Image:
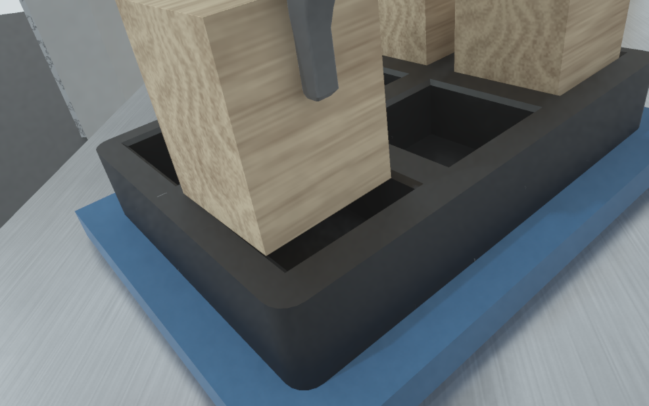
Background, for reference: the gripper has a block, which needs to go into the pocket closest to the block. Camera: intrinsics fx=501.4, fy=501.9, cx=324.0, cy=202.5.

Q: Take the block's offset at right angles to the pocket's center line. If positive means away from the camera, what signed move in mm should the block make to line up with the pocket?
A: -5.9 mm

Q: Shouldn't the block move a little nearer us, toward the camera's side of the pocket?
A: Yes

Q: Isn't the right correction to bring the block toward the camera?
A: Yes

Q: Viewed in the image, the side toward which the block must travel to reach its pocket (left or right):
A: Right

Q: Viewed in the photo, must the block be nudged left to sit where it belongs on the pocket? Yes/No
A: No
